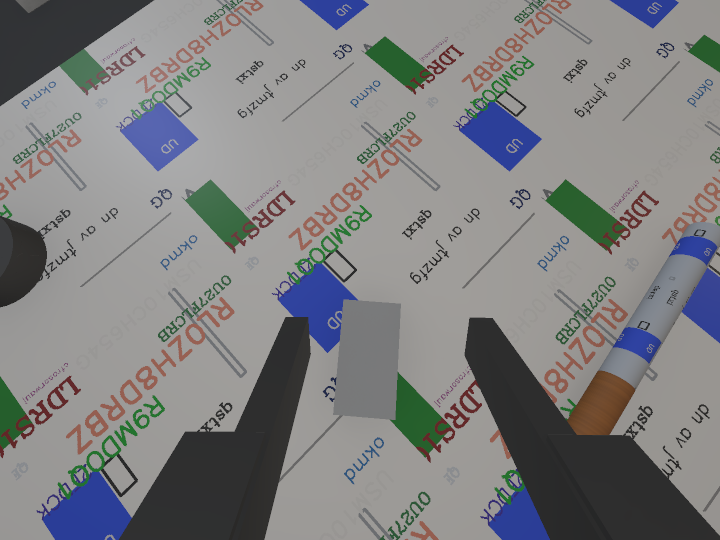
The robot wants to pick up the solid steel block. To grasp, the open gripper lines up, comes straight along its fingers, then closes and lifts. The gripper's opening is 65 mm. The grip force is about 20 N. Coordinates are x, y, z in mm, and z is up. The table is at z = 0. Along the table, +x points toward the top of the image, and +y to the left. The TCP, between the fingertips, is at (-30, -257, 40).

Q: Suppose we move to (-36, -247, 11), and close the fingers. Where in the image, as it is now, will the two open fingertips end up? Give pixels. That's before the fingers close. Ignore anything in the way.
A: (299, 348) and (429, 348)

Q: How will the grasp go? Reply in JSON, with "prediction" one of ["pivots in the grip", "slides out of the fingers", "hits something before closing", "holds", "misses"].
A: {"prediction": "holds"}

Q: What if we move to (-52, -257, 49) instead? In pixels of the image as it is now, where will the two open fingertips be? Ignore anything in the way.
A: (304, 391) and (476, 392)
